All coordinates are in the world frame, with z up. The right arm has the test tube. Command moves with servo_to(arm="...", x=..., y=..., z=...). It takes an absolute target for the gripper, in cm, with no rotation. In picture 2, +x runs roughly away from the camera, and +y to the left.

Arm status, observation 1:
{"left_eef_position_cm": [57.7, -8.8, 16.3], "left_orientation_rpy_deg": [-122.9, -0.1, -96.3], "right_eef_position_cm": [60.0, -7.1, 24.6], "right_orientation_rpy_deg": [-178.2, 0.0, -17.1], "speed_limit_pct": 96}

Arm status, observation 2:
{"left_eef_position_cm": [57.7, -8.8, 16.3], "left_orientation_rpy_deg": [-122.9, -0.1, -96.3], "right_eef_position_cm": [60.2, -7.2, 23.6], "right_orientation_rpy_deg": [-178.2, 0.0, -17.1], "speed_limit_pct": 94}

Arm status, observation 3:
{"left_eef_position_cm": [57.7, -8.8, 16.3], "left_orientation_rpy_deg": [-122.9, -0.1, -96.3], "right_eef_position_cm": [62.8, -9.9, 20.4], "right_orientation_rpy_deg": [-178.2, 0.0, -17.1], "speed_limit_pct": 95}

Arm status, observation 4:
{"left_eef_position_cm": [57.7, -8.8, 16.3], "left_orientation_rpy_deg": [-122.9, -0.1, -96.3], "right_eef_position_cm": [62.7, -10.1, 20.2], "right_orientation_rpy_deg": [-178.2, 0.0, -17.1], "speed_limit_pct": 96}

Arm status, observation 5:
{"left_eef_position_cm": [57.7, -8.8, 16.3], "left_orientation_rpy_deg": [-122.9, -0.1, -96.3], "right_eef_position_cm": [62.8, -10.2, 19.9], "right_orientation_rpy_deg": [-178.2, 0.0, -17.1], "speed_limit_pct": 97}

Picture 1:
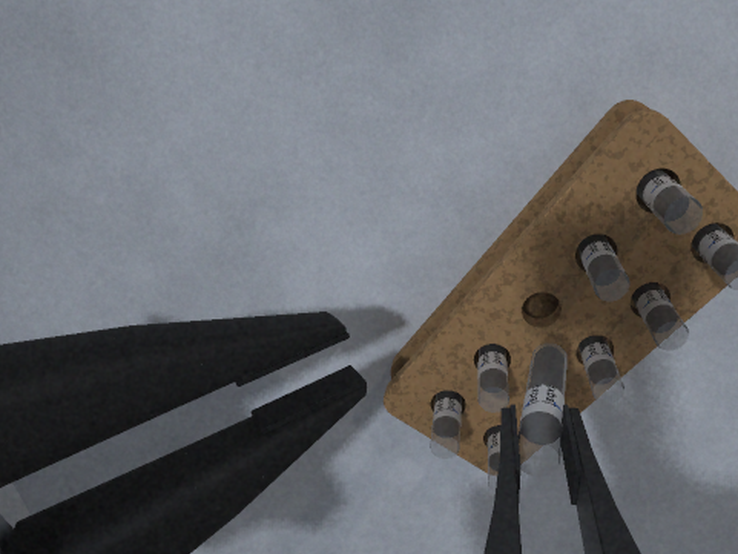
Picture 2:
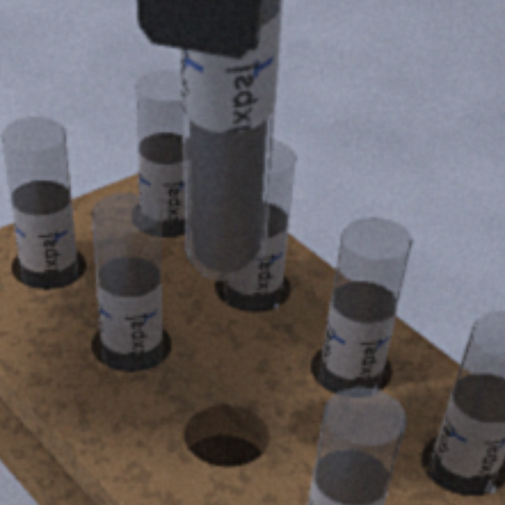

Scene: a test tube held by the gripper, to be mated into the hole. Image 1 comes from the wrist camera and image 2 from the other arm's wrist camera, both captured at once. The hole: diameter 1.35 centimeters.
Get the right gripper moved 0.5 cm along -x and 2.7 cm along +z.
servo_to(arm="right", x=62.3, y=-10.2, z=22.6)

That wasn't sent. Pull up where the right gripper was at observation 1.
[60.0, -7.1, 24.6]

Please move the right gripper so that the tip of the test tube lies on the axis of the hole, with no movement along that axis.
servo_to(arm="right", x=62.8, y=-10.4, z=19.9)
